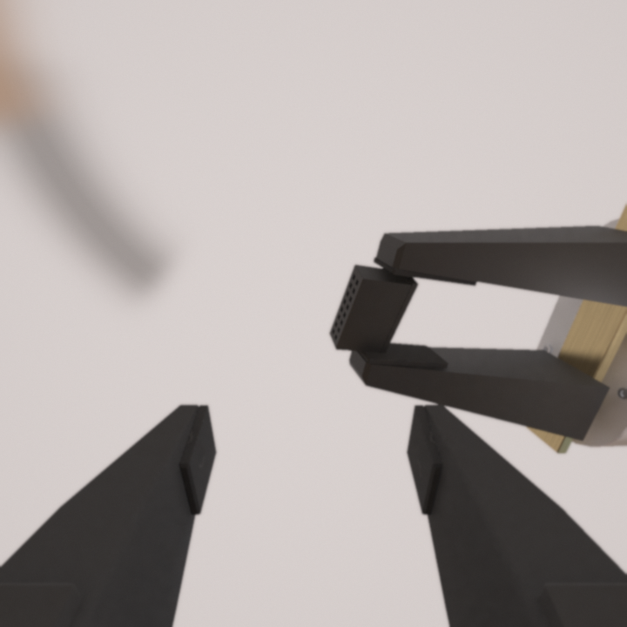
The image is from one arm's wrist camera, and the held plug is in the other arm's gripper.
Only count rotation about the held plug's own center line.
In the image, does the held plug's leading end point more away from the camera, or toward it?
toward
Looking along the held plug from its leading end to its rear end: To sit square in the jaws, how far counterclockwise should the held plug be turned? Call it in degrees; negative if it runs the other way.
14
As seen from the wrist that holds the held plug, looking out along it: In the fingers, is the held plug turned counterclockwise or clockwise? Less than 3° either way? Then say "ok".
counterclockwise
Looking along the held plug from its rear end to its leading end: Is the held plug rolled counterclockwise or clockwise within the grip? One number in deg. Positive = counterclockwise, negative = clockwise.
14
